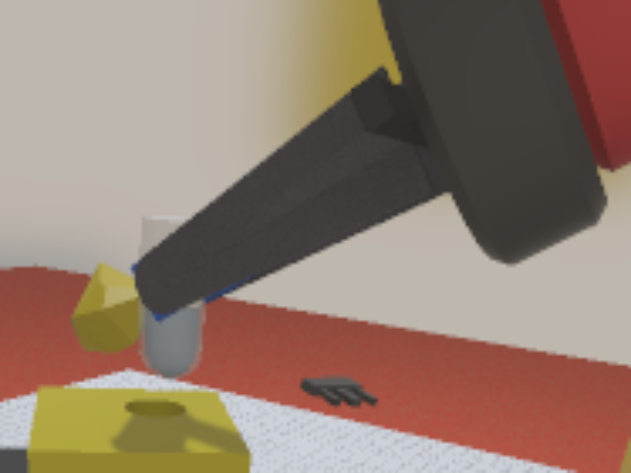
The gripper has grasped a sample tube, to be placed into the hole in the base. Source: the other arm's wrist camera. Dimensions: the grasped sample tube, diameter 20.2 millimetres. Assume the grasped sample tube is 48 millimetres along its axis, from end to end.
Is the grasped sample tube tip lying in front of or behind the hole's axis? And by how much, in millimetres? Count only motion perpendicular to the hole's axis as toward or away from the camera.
Hard to tell from this view: somewhere between 10 mm in front and 8 mm behind. I'd look again from closer, or from another side.
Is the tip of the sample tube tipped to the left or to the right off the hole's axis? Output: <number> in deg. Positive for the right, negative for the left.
0
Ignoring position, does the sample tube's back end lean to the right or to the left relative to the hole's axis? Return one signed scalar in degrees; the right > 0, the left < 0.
0
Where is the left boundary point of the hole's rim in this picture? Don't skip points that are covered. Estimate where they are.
[123, 406]
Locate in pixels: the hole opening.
[155, 408]
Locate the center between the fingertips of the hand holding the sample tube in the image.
[160, 291]
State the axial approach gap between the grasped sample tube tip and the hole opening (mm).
10 mm
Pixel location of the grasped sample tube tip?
[170, 378]
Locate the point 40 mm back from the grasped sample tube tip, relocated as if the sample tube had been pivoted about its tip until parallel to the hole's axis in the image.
[173, 247]
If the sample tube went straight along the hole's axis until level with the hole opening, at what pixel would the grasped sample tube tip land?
[169, 407]
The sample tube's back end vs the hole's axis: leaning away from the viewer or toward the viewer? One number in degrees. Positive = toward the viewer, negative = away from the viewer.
0
